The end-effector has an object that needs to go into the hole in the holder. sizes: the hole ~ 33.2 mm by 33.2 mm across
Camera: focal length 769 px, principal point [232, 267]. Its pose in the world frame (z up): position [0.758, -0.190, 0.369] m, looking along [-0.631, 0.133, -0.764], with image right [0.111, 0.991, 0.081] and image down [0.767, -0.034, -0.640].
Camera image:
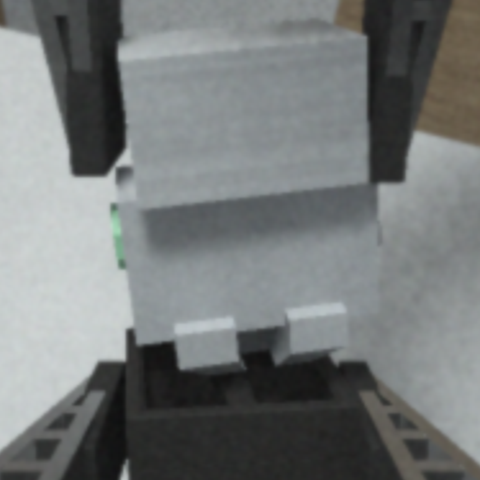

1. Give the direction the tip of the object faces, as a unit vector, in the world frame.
[0.46, 0.10, -0.88]
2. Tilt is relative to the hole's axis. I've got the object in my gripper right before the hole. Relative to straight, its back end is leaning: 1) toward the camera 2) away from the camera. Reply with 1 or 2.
1
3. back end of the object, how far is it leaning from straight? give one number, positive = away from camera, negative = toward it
-6.2°
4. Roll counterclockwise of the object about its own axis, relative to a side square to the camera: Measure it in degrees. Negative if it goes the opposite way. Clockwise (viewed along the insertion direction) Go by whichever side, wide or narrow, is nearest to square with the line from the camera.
7.7
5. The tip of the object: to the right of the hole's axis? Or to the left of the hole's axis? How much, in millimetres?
4.1 mm right
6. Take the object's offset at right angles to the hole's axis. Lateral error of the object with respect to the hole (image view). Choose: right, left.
Right
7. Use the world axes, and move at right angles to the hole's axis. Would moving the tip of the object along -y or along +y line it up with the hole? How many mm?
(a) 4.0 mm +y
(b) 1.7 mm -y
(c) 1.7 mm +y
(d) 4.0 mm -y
d
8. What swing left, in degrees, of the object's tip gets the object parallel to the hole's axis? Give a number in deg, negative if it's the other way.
4.6
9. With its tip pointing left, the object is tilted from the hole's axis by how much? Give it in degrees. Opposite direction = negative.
-4.6
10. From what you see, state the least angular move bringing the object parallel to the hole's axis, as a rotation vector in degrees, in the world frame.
[-5, -5, -3]
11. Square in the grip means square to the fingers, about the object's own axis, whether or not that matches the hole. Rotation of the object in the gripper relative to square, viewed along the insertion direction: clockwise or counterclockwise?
Counterclockwise
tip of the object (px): [252, 344]
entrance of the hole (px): [230, 361]
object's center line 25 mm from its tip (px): [243, 220]
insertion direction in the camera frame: [-0.01, 0.95, 0.30]
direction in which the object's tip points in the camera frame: [0.07, 0.91, 0.40]
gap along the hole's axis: 3.9 mm
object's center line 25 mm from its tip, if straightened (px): [254, 215]
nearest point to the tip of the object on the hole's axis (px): [230, 342]
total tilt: 7.7°
